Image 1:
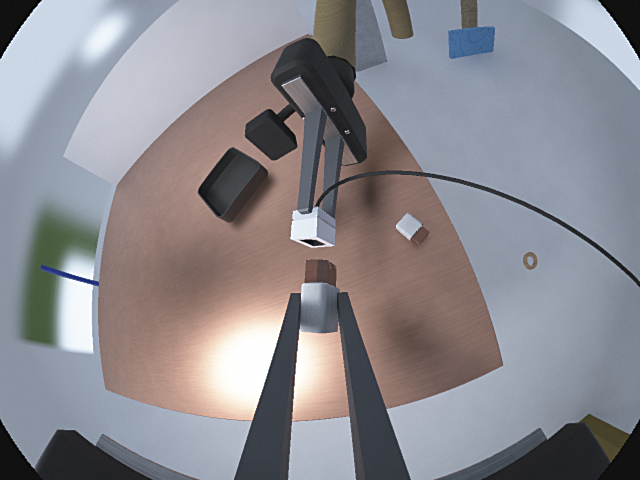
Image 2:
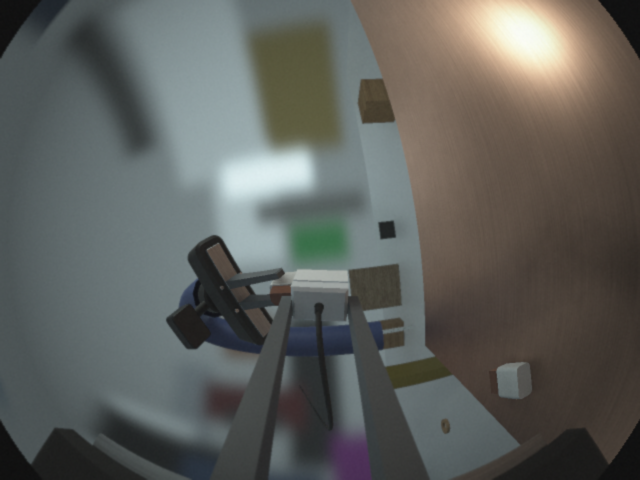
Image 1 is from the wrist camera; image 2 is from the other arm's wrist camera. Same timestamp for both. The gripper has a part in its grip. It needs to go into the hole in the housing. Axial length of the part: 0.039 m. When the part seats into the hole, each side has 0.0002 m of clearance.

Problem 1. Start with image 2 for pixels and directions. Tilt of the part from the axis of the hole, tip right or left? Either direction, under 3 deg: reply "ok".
right
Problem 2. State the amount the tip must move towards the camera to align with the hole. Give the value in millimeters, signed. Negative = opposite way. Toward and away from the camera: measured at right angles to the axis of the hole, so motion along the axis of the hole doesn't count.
34.3
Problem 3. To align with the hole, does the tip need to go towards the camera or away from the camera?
towards
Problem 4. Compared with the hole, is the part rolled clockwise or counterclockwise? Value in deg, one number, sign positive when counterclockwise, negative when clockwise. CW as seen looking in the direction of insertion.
-5
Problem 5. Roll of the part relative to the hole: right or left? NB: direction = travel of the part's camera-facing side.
left
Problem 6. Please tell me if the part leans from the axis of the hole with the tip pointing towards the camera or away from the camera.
towards
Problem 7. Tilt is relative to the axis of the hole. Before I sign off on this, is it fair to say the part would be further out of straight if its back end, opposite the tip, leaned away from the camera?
Yes
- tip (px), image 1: x=323, y=263
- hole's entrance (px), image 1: x=313, y=242
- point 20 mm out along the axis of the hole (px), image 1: x=312, y=268
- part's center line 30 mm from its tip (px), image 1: x=320, y=315
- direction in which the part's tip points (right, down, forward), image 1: [0.05, -0.94, 0.33]
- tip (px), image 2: x=283, y=299
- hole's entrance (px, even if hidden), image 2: x=322, y=285
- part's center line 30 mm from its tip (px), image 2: x=287, y=283
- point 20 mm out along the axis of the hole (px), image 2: x=324, y=272
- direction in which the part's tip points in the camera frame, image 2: [0.01, 0.25, -0.97]
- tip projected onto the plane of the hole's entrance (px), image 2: x=276, y=315
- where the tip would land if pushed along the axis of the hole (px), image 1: x=324, y=227
